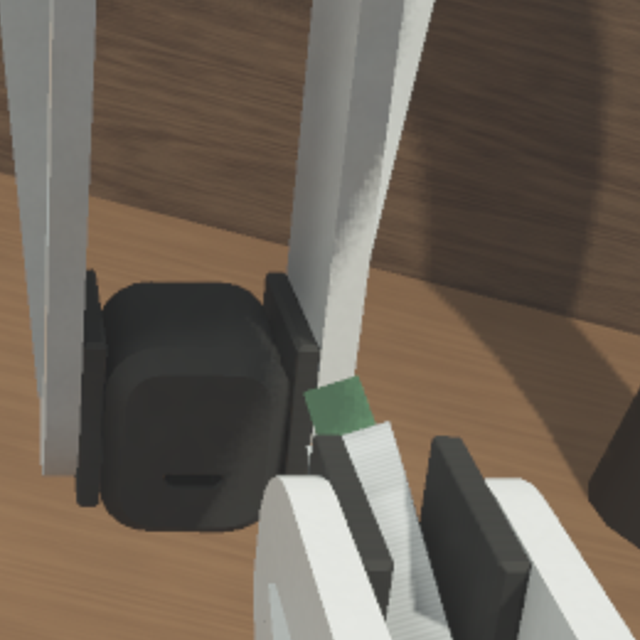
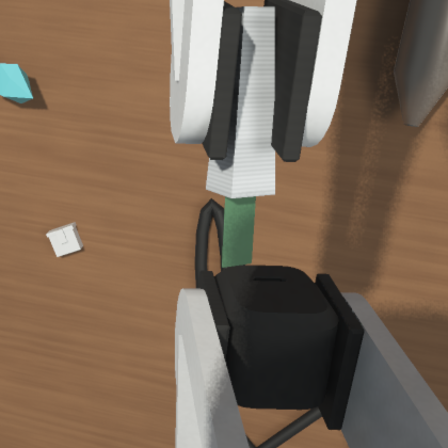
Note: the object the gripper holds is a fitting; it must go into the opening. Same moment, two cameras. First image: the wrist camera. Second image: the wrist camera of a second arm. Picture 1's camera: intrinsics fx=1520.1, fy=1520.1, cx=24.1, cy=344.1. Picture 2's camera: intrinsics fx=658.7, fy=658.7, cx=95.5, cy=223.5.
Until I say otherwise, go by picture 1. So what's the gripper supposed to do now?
Swing the fitting's rear end 6.7° nearer to the camera, pivoting on its tip. Roll it 22.2° clockwise, as seen from its rear end. Shift the fitting 14.3 mm to the left and 12.6 mm further from the camera. Then push it straight in.
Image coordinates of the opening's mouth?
(193, 481)
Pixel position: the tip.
(331, 386)
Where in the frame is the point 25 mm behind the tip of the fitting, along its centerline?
(399, 590)
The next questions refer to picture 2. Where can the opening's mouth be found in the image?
(269, 278)
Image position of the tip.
(235, 264)
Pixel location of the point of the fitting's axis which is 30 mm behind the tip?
(248, 40)
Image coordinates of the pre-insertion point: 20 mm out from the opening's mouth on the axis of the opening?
(284, 163)
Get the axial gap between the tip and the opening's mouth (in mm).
9.8 mm
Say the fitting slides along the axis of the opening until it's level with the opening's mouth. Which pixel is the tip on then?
(228, 326)
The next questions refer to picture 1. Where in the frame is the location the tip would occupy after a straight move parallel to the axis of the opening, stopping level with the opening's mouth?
(311, 333)
